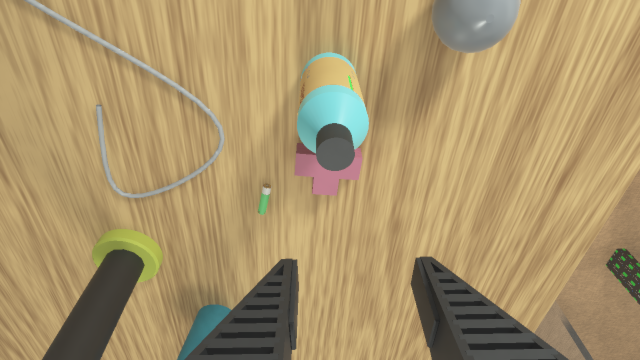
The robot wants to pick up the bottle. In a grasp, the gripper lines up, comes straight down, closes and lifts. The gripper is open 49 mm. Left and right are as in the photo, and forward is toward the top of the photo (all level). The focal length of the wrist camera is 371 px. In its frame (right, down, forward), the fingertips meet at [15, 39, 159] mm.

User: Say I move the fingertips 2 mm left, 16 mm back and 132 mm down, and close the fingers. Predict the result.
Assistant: It's held firmly, and lifts cleanly.
